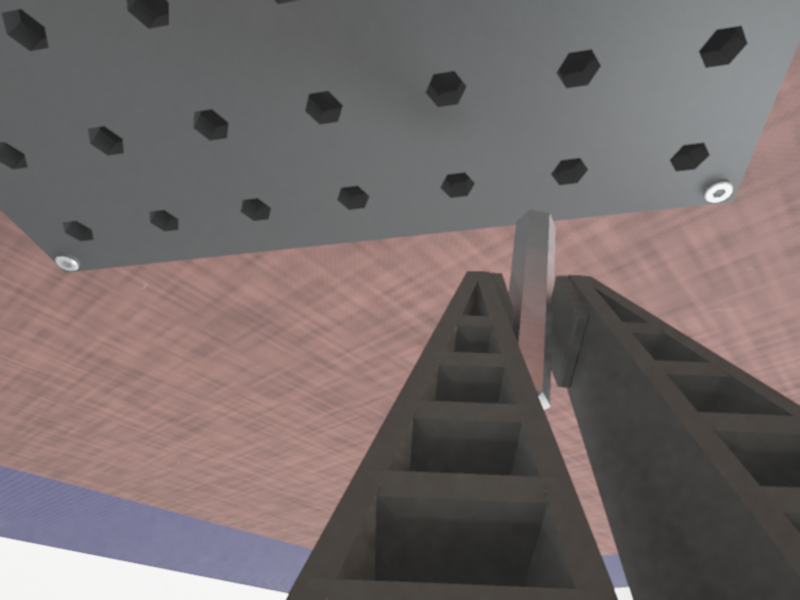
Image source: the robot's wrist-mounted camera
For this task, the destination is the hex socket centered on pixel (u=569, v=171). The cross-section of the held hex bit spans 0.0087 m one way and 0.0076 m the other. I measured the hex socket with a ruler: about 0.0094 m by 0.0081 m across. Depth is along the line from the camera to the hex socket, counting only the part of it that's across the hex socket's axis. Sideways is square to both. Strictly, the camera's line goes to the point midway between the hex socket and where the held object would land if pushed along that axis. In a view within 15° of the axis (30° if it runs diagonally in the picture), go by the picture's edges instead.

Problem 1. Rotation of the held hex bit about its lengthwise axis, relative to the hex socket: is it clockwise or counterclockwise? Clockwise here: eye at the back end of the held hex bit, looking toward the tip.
Clockwise
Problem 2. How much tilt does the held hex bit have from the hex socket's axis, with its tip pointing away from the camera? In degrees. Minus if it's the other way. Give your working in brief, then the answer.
Tip at [535, 223]
30 mm back along its center line: [528, 325]
If it were straight, that would be at [556, 333]
The difference has a component of 10.7 px towards the camera
At about 3.06 px/mm, that's 10.7 / 3.06 = 3.5 mm
Its back end leans asin(3.5 / 30) = 7° that way, so its tip points away from the camera
Answer: 7
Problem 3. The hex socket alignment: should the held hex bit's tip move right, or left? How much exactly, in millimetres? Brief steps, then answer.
Tip at [535, 223], hex socket at [569, 171]
Gap along the axis ≈ 23.4 mm
Pushed straight in, it lands at [524, 159]
Its miss has a component of 41.5 px left
Scale that way ≈ 4.15 px/mm
Offset = 41.5 / 4.15 = 10.0 mm
Answer: Right, 10.0 mm
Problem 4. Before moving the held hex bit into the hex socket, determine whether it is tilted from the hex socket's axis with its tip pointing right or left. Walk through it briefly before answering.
Tip at [535, 223]
30 mm back along its center line: [528, 325]
If it were straight, that would be at [556, 333]
The difference has a component of 24.0 px left
At about 5.51 px/mm, that's 24.0 / 5.51 = 4.4 mm
Its back end leans asin(4.4 / 30) = 8° that way, so its tip points right
Answer: Right
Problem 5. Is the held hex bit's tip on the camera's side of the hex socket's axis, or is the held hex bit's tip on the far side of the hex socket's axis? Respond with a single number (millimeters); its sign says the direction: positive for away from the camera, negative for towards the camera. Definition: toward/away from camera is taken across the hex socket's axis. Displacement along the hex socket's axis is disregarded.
-8.0
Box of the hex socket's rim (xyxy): [551, 158, 587, 185]
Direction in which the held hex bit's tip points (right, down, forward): [0.22, -0.73, 0.65]
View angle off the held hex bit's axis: 39°
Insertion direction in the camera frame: [0.04, -0.78, 0.62]
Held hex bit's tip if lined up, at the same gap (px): [586, 236]
